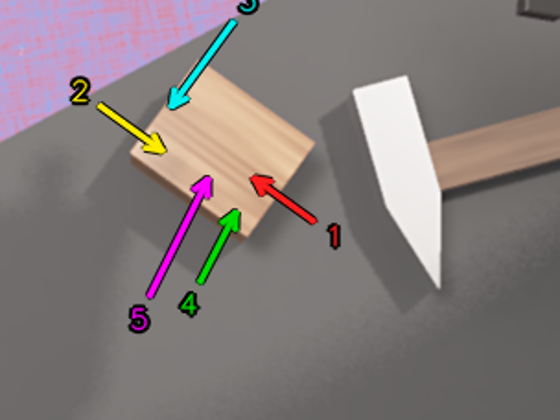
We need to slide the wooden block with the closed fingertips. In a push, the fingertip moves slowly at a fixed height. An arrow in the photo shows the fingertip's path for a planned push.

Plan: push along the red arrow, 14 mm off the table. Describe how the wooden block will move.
It slides along with almost no turn.
